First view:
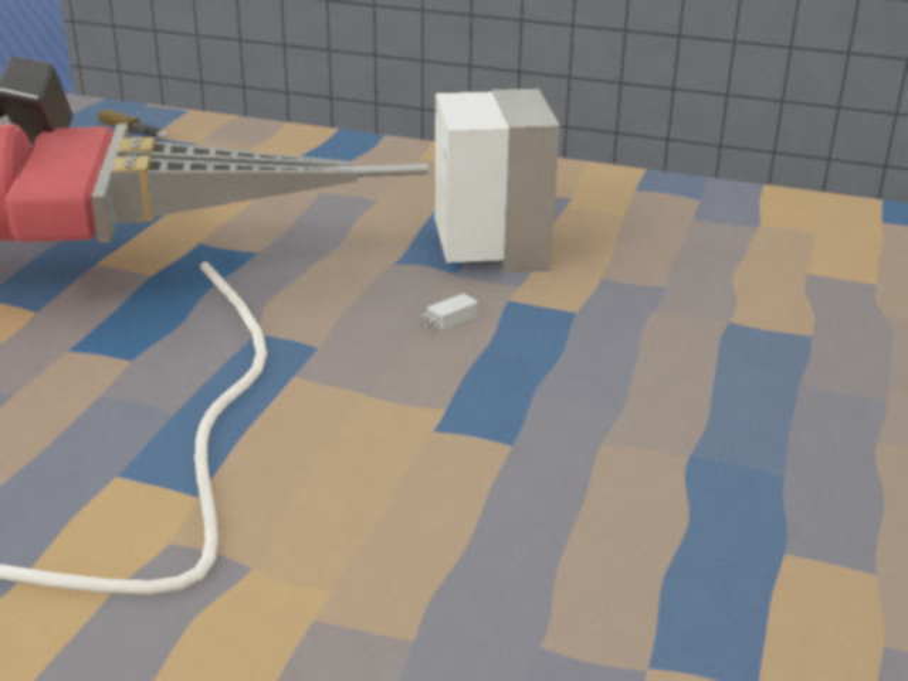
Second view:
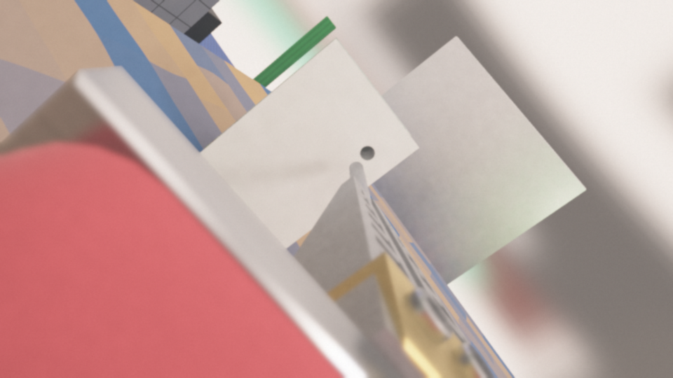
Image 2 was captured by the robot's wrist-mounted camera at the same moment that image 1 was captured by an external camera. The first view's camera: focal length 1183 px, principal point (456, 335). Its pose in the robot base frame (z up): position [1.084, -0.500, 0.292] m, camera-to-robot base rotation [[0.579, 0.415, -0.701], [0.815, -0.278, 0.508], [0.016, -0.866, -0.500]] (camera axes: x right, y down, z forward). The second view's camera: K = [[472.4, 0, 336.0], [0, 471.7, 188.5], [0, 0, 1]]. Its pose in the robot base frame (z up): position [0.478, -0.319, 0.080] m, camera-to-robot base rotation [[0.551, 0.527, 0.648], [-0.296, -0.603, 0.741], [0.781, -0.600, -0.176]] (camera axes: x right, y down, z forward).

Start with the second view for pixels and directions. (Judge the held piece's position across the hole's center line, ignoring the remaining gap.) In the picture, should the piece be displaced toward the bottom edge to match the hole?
No
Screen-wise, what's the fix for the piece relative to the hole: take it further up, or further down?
Take it further up on the screen.
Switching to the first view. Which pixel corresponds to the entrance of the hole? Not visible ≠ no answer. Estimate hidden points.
(445, 156)
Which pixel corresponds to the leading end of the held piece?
(427, 169)
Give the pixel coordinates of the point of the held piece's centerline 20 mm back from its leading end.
(389, 170)
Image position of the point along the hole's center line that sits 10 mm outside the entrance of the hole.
(426, 156)
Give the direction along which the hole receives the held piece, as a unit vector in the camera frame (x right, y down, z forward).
[0.99, -0.05, 0.12]
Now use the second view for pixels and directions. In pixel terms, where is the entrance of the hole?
(367, 153)
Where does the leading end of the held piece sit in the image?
(356, 168)
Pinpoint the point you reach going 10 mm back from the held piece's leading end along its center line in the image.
(357, 174)
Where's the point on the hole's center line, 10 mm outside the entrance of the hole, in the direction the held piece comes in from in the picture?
(369, 158)
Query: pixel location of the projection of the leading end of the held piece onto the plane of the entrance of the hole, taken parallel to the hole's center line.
(355, 163)
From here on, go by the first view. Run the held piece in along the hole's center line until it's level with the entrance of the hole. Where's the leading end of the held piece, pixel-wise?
(445, 168)
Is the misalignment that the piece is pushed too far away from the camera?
Yes
